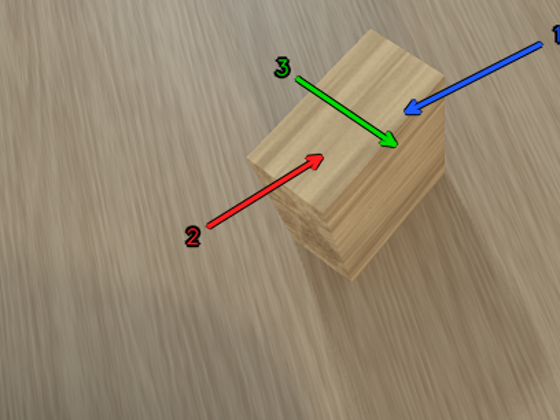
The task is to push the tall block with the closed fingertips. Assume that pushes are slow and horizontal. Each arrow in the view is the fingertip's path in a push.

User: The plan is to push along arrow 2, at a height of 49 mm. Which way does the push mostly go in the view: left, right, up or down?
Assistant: right

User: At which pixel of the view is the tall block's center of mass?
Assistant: (360, 166)

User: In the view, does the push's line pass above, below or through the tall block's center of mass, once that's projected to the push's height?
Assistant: Through it

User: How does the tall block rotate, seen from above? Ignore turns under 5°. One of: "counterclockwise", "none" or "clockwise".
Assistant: none
